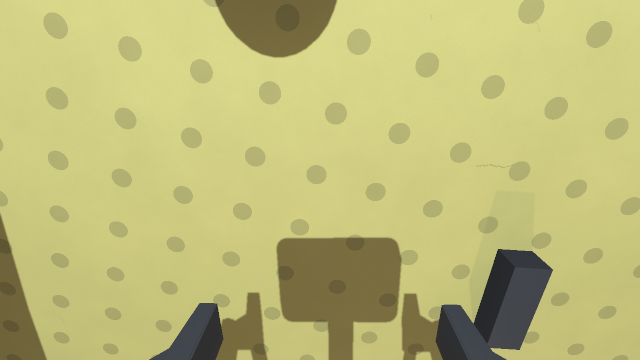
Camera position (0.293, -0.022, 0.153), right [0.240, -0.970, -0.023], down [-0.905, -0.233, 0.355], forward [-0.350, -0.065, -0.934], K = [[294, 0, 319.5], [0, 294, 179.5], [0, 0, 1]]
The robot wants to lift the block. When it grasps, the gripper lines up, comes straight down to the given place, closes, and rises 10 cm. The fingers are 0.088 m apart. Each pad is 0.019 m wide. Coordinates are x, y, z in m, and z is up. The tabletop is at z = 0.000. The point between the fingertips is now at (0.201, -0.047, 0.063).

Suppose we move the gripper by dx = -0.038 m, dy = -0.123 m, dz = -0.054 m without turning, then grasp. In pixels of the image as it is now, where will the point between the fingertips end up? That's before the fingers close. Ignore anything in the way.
(496, 335)

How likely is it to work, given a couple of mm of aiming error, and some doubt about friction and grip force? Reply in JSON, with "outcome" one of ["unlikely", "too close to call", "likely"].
{"outcome": "likely"}

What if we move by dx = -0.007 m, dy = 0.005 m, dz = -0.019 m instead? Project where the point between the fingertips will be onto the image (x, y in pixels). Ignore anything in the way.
(315, 297)

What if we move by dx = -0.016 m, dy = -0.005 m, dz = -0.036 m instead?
(328, 292)

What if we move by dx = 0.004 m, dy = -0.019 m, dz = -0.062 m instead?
(360, 240)

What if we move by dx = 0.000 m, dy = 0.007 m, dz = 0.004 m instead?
(309, 327)

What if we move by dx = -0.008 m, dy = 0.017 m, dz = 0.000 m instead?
(283, 328)
